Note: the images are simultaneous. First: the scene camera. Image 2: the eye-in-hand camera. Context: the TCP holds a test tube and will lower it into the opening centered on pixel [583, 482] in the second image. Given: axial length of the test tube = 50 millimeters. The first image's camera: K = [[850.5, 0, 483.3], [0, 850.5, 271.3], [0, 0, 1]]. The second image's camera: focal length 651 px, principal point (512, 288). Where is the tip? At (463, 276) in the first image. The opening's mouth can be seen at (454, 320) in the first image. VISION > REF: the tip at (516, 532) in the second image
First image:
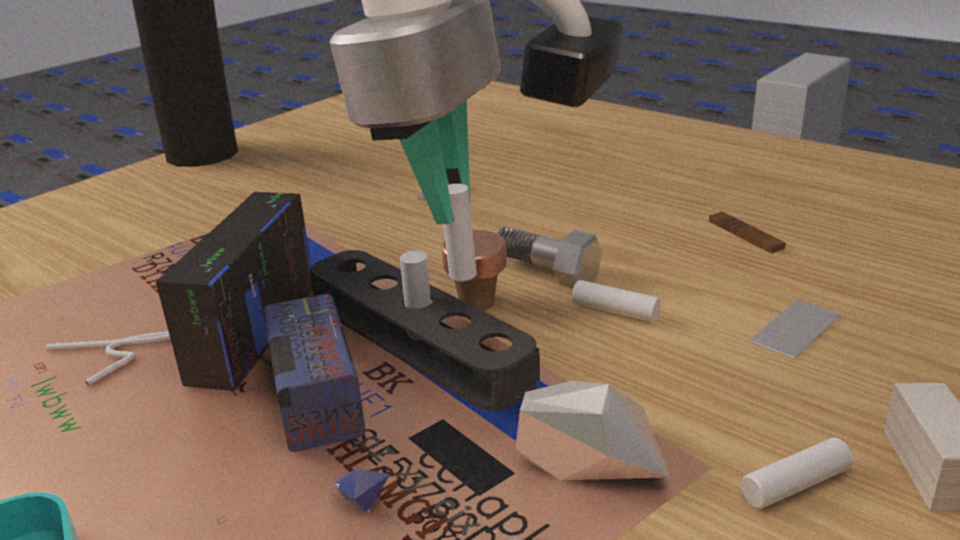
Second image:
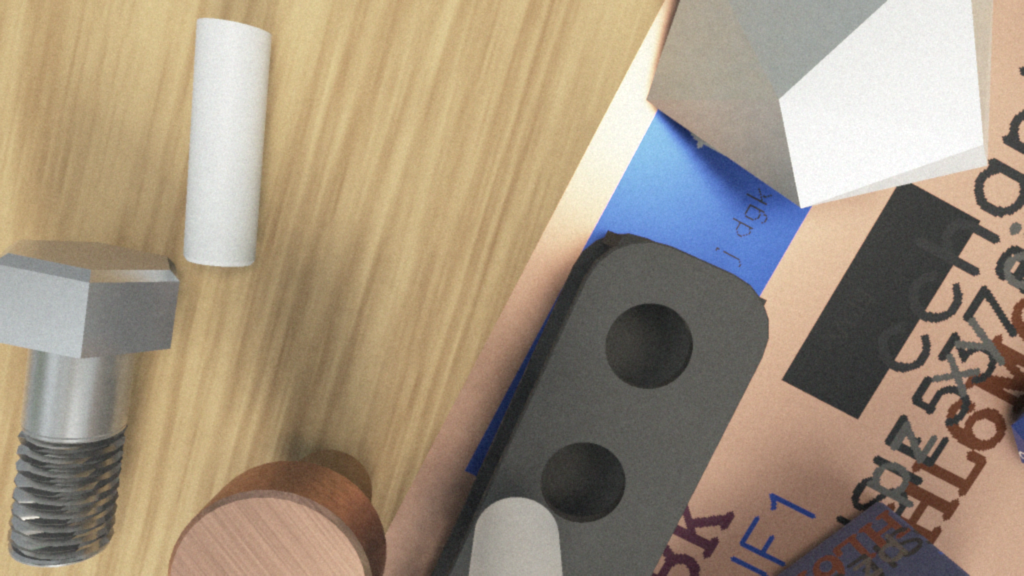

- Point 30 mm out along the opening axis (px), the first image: (451, 271)
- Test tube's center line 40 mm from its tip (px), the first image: (455, 206)
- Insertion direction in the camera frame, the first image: [0.04, 0.88, 0.48]
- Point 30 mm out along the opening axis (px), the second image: (603, 565)
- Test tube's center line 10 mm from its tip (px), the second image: (515, 568)
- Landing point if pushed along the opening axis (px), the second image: (515, 482)
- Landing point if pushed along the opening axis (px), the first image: (465, 307)
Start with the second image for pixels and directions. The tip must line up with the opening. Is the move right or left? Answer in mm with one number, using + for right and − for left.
+13.6
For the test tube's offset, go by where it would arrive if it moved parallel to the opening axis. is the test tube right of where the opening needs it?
no
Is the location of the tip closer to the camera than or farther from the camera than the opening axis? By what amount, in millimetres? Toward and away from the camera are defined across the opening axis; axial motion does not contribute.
Closer, 1.9 mm
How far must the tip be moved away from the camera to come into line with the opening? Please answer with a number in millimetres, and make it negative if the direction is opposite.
+1.9
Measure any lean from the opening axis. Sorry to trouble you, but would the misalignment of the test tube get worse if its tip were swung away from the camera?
No
